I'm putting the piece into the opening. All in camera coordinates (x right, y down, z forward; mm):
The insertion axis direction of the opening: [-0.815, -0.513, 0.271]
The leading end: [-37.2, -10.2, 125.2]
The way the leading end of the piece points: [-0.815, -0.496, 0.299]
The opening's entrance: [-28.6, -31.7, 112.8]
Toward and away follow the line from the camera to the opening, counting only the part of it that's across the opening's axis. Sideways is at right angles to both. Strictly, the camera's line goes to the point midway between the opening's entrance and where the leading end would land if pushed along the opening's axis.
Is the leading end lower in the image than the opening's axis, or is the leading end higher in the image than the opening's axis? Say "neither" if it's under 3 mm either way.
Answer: lower
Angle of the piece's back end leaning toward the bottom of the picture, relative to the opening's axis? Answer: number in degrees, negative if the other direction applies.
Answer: -1
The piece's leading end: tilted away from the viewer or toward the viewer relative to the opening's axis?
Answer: away
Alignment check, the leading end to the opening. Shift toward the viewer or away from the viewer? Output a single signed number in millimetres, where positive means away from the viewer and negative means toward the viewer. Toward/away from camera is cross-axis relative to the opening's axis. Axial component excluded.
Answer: -13
